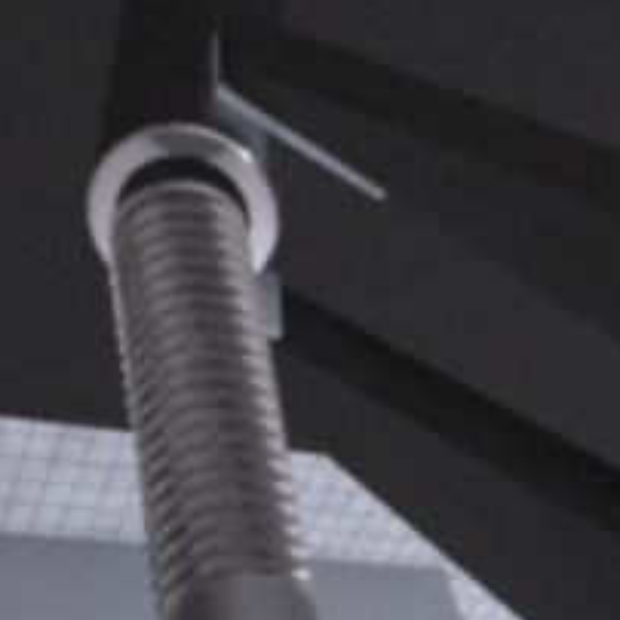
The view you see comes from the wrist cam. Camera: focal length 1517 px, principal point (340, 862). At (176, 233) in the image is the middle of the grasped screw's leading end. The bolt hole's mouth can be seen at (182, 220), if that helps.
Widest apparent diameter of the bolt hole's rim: 139 px
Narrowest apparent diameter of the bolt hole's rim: 125 px
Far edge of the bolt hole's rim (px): (176, 281)
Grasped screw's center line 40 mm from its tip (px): (223, 527)
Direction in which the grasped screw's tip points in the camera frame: [-0.16, -0.90, 0.40]
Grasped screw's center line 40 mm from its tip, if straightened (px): (153, 464)
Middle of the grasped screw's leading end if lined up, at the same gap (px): (176, 279)
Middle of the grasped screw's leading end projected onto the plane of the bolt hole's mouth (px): (182, 175)
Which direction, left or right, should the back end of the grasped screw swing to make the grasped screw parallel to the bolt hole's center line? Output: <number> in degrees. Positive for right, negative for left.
-11
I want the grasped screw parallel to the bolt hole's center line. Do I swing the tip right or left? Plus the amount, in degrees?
Right, 11°
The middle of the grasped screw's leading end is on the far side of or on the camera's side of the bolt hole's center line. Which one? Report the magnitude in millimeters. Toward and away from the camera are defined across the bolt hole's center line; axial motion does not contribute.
Camera's side, 5.6 mm
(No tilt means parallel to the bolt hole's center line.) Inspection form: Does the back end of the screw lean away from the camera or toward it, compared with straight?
The back end leans 11° away from the camera.
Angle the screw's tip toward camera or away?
away
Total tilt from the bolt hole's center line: 16°
